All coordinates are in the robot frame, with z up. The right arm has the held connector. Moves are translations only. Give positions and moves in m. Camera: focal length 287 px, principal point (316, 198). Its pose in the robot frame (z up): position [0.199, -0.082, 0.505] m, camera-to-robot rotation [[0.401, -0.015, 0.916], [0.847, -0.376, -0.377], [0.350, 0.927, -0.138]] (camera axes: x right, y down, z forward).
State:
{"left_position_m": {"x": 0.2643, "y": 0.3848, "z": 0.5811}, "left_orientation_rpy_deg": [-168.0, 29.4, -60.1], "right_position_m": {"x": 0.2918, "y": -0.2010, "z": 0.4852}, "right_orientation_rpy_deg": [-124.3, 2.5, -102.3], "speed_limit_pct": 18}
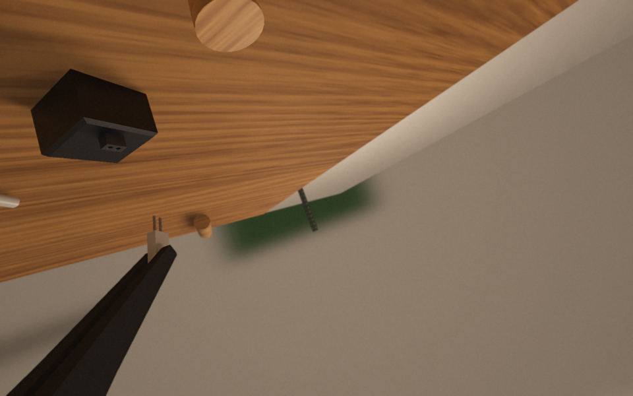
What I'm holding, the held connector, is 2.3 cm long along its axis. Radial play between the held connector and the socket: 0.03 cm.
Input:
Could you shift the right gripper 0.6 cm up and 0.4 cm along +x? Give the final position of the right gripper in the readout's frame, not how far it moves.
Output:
{"x": 0.2958, "y": -0.2010, "z": 0.4912}
